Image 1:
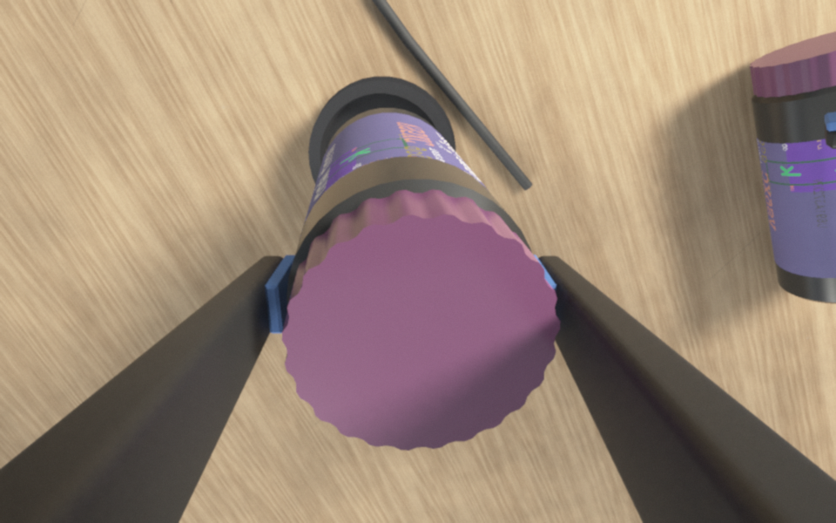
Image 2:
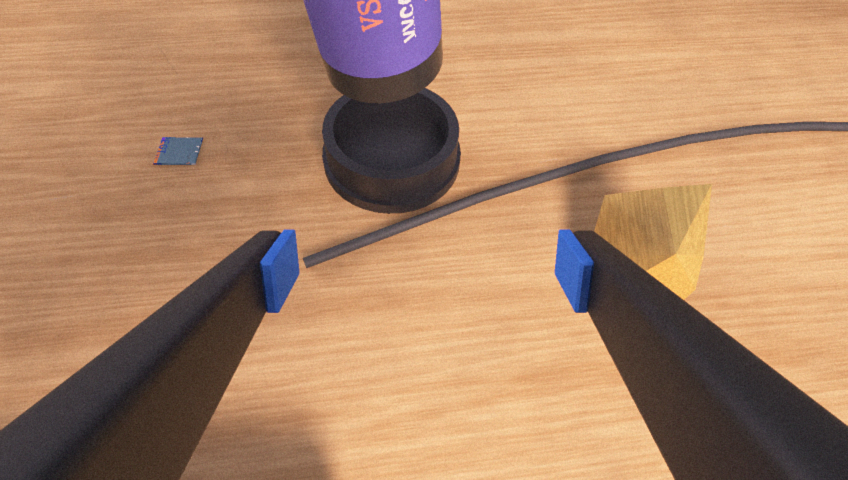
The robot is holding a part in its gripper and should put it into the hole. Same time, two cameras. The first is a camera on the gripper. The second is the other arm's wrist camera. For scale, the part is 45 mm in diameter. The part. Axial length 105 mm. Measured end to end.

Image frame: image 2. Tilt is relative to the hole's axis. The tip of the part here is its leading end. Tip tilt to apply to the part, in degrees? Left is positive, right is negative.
+6°

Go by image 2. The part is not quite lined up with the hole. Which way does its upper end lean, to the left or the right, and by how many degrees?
To the left, 6°

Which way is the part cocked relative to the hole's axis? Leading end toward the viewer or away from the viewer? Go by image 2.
away

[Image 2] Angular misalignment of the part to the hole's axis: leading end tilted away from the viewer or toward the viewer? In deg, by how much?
away, 4 degrees

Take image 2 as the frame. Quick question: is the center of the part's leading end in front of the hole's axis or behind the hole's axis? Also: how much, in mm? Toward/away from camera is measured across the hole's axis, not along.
in front, 3.9 mm

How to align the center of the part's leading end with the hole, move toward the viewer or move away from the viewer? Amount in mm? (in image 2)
away, 3.9 mm

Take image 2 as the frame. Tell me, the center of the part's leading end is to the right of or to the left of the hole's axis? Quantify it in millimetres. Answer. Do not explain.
left, 1.7 mm

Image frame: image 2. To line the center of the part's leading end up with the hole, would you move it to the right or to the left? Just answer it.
right
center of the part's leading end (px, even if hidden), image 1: (387, 174)
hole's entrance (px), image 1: (381, 158)
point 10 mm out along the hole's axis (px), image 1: (380, 162)
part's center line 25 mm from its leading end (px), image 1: (392, 194)
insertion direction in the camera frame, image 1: [0.00, -0.34, 0.94]
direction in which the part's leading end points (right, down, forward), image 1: [-0.10, -0.42, 0.90]
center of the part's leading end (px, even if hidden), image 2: (384, 63)
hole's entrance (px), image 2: (391, 126)
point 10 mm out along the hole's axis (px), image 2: (390, 109)
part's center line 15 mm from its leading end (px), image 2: (378, 30)
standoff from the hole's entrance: 36.9 mm
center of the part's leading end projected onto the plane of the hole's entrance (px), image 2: (387, 133)
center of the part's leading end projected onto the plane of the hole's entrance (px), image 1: (391, 159)
